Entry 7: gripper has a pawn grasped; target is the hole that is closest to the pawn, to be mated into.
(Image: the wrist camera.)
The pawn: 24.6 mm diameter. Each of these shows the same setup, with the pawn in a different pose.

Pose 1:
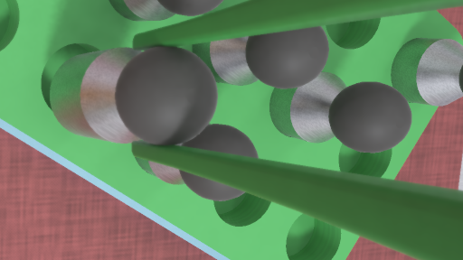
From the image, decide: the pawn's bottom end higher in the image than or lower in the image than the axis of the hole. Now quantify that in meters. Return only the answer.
0.003 m lower
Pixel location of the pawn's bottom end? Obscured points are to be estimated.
(88,95)

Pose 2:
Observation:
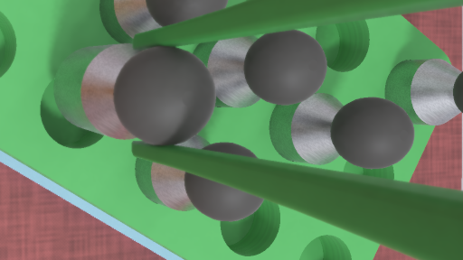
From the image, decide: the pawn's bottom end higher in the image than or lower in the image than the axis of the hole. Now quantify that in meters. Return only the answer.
0.007 m higher
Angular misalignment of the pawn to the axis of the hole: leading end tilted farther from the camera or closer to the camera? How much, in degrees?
2.3° farther
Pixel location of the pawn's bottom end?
(92,88)

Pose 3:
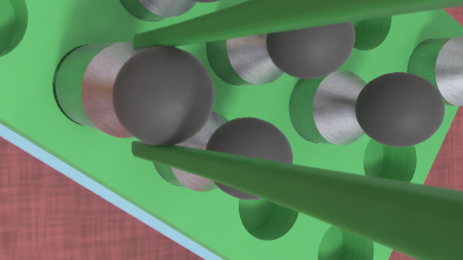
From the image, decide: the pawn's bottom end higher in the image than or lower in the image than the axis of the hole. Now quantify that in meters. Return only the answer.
0.000 m
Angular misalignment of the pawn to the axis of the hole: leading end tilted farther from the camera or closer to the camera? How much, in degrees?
3.7° farther
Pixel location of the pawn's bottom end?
(95,85)
